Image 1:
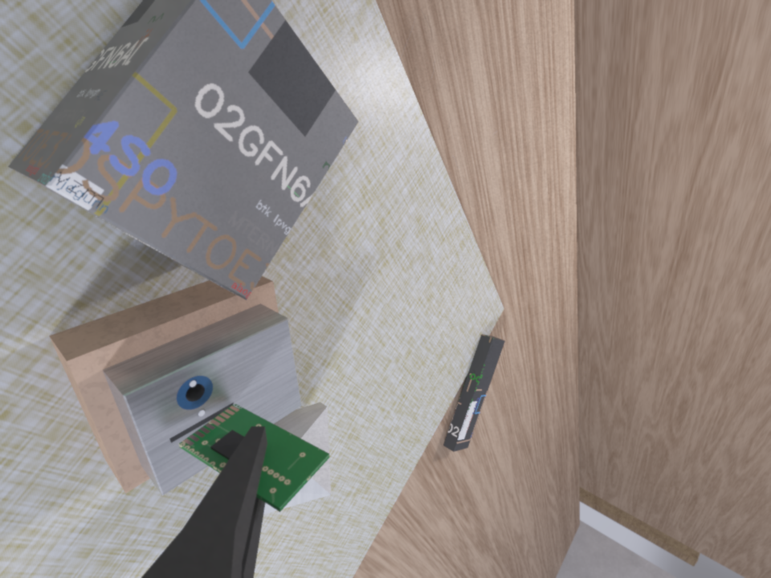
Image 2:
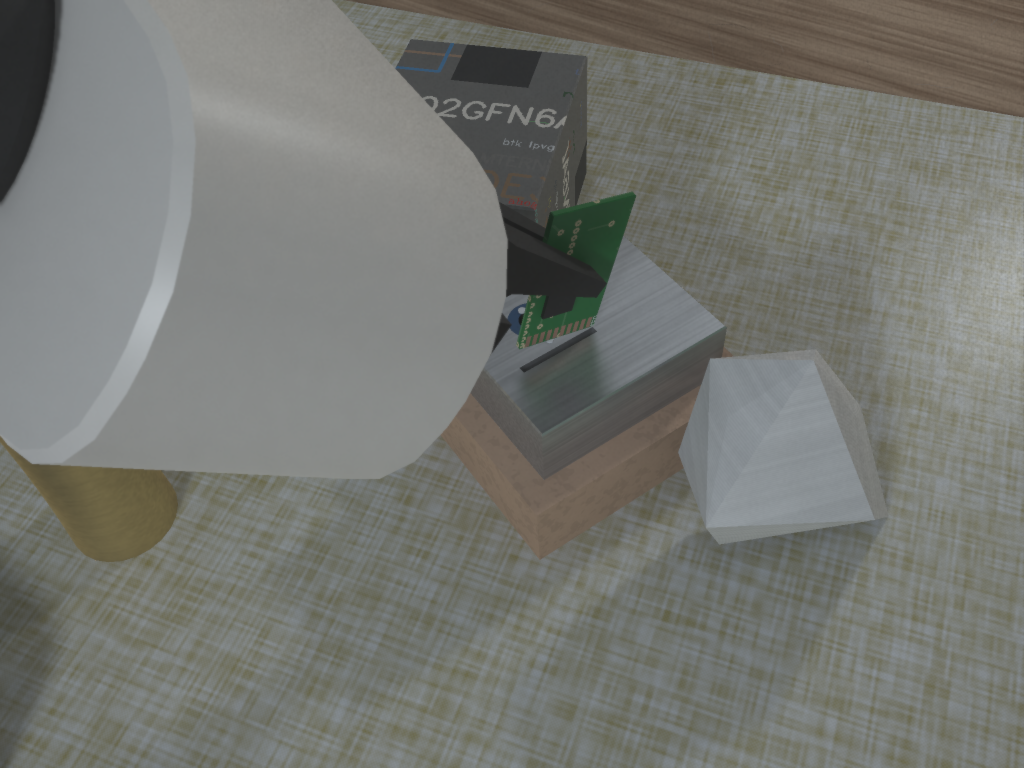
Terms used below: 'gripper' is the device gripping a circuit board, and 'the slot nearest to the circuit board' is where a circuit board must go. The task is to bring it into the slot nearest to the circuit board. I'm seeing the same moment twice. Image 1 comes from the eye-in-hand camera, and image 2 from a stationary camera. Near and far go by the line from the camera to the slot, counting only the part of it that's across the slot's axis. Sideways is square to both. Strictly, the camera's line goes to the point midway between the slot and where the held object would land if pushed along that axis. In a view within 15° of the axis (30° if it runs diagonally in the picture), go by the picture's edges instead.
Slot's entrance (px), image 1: (203, 421)
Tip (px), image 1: (208, 423)
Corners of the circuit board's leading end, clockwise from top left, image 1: (178, 443), (234, 403), (234, 406), (179, 447)
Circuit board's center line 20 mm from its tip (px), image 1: (252, 449)
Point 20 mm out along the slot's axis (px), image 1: (234, 452)
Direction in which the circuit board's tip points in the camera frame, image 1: [-0.86, -0.26, 0.43]
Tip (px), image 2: (555, 335)
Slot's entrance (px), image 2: (558, 349)
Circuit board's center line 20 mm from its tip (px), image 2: (572, 275)
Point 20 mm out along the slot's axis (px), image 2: (557, 293)
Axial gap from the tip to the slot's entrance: 0.0038 m
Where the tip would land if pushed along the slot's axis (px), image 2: (555, 345)
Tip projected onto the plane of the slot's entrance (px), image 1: (203, 418)
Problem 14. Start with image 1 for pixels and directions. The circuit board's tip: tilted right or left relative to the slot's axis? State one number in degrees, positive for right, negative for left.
-10.2
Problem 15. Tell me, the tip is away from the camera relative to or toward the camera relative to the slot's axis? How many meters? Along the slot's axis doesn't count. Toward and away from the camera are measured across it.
Toward, 0.0013 m
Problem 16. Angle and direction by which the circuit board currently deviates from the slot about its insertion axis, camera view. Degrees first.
3.4° clockwise
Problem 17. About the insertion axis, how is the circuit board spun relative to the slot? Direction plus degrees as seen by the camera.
CW 3.4°
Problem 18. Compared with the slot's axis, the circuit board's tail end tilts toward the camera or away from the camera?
Away
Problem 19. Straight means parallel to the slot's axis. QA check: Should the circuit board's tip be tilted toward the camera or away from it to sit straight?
The tip should be tilted 8.6° away from the camera.
